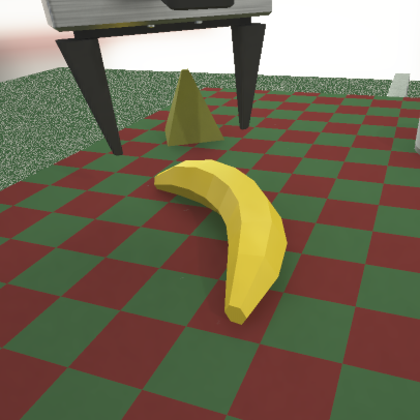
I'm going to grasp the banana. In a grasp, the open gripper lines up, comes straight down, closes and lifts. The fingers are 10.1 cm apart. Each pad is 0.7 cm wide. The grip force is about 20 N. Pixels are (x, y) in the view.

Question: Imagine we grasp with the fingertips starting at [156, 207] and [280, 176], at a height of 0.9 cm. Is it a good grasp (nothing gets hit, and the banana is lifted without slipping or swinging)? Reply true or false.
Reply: true
